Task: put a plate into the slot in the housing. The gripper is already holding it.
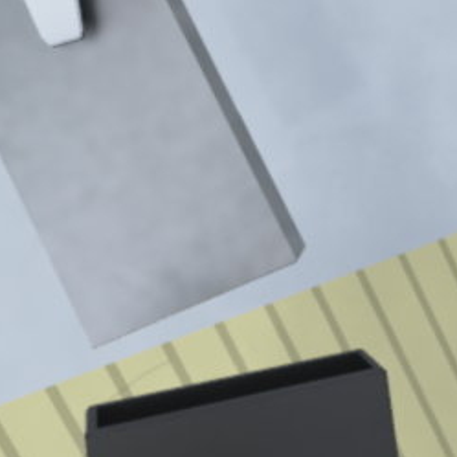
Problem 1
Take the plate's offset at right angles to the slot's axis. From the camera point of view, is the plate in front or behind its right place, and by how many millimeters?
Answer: Behind, 6.0 mm
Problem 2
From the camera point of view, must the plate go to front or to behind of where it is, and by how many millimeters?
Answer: To front, 6.0 mm
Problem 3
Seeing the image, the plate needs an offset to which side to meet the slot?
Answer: The right
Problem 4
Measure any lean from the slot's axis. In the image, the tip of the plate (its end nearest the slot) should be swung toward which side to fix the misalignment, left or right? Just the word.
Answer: left
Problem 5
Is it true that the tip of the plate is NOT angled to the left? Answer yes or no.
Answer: yes
